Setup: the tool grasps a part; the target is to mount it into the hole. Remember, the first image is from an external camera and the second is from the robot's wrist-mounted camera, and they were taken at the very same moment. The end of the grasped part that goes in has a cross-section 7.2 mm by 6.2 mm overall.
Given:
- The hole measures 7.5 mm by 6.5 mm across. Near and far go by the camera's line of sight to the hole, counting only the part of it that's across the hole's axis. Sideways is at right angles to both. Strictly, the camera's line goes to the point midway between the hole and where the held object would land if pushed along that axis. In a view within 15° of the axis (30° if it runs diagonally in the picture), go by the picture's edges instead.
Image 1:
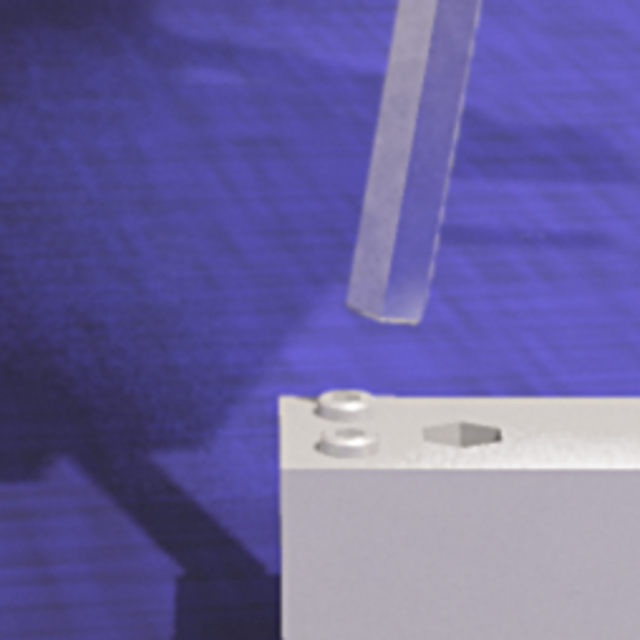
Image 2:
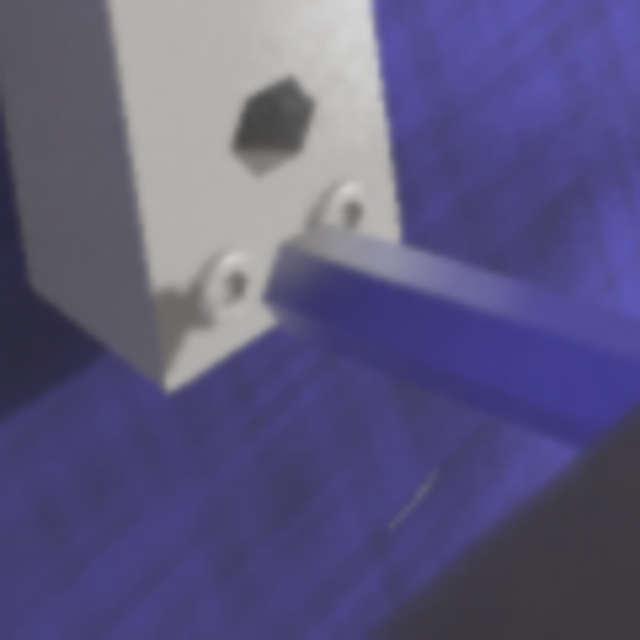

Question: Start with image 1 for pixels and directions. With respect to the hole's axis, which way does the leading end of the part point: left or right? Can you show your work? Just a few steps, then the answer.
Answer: Leading end at (385, 311)
20 mm back along its center line: (427, 75)
If it were straight, that would be at (385, 70)
The difference has a component of 42.2 px right
At about 12.51 px/mm, that's 42.2 / 12.51 = 3.4 mm
Its rear end leans asin(3.4 / 20) = 10° that way, so its leading end points left
Answer: Left

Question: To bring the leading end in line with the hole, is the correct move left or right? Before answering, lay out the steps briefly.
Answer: Leading end at (385, 311), hole at (462, 434)
Gap along the axis ≈ 9.2 mm
Pushed straight in, it lands at (385, 419)
Its miss has a component of 77.1 px left
Scale that way ≈ 12.15 px/mm
Offset = 77.1 / 12.15 = 6.3 mm
Answer: Right

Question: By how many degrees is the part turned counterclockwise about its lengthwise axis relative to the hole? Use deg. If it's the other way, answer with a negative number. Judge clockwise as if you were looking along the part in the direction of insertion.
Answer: -8

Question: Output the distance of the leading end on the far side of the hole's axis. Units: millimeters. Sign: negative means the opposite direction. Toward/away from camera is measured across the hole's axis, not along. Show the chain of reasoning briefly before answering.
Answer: Image 1: leading end at (385, 311), hole at (462, 434)
Image 2: leading end at (303, 276), hole at (274, 126)
Let g be the gap along the axis, d the offset away from image 1's camera, and s the offset to the right in image 1
s ≈ -6.3 mm
In image 1 it looks 10.0 mm out along the axis: 0.96 g + 0.29 d = 10.0
In image 2 it looks 7.1 mm out along the axis: 0.62 g - 0.54 d - 0.56 s = 7.1
Solving: g = 9.2 mm, d = 4.0 mm
Answer: 4.0
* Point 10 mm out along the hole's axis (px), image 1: (463, 317)
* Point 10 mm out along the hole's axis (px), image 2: (350, 167)
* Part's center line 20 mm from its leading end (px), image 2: (474, 336)
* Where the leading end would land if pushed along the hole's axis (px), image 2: (233, 232)
